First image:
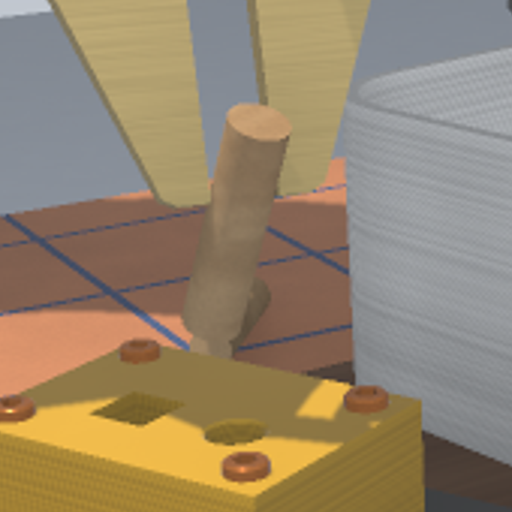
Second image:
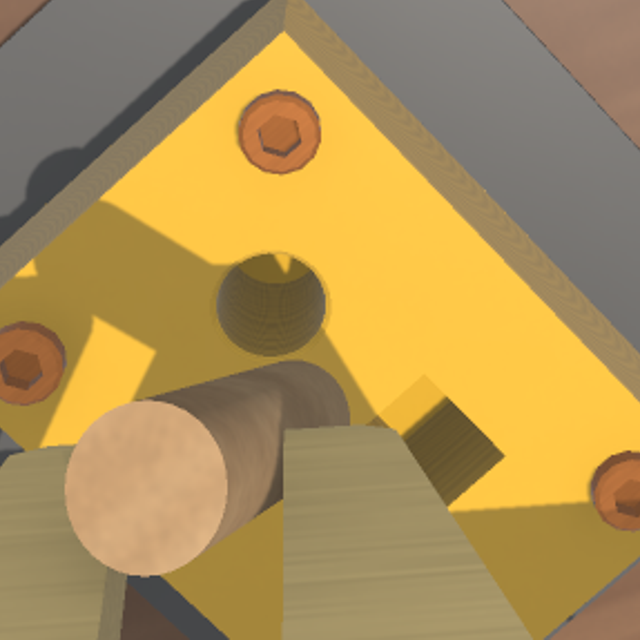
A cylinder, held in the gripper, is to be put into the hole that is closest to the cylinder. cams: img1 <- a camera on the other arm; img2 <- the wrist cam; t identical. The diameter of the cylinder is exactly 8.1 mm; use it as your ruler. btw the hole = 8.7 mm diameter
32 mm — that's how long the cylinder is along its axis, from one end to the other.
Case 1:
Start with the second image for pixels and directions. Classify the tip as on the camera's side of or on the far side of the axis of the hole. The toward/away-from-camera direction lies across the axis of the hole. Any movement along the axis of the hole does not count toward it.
Far side

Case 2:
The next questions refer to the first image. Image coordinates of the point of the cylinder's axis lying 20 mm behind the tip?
(240, 201)

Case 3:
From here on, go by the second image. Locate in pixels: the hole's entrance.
(271, 307)

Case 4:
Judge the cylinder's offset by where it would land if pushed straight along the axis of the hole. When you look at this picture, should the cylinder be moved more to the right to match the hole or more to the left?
left

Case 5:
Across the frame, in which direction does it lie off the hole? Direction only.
right

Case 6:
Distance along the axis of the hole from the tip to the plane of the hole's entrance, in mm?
15.2 mm

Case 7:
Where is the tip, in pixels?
(292, 419)

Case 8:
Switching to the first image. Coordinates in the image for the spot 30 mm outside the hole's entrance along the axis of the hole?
(219, 218)

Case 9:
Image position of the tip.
(211, 323)

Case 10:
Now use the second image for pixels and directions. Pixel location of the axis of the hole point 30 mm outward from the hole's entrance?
(256, 506)

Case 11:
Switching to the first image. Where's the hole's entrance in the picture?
(235, 431)

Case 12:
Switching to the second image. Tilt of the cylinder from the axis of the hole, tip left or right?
Right

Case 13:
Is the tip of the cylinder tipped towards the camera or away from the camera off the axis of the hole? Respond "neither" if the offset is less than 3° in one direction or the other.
Away

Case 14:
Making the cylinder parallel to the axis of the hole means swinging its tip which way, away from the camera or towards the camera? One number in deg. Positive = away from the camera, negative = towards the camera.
-21

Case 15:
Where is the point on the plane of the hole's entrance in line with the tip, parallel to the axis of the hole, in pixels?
(295, 330)

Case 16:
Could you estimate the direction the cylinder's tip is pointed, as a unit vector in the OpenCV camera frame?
[0.13, 0.18, 0.97]

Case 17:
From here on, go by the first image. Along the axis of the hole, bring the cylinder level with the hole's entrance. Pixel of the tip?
(219, 428)

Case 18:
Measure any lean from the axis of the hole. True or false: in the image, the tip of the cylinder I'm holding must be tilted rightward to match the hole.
True

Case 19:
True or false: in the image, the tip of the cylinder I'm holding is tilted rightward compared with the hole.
False
